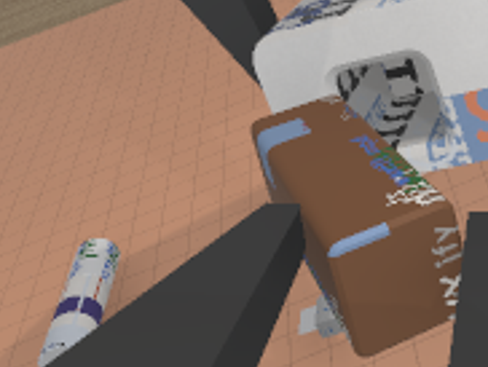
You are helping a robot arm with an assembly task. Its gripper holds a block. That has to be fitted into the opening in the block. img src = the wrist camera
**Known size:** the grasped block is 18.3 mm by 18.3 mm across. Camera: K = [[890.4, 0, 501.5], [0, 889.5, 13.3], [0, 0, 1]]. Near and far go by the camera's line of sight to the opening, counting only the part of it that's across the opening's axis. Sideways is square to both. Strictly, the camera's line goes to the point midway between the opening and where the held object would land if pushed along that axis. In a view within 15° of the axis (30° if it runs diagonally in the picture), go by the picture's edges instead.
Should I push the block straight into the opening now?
No. Tilt the block's rear end 23° to the left and 25° further from the camera, pivoting on its tip. Roll it 6° anticlockwise, as seen from its rear end. Shift the block 9.8 mm to the right and 10.8 mm nearer to the camera. Then slide it straight in.
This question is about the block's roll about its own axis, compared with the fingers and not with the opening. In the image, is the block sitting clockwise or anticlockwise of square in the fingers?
anticlockwise
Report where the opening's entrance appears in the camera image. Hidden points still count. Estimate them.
(389, 109)
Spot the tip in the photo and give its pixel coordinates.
(306, 148)
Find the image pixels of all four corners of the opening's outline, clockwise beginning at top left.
(329, 76), (419, 55), (448, 141), (360, 160)
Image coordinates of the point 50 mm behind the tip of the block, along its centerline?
(387, 256)
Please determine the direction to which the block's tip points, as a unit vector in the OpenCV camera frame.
[-0.43, -0.18, 0.88]
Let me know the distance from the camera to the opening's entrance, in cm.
18.3 cm
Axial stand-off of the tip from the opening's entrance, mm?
10.9 mm
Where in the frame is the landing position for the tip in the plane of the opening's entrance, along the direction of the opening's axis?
(323, 123)
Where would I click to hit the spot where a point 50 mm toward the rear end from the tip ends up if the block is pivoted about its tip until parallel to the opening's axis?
(190, 315)
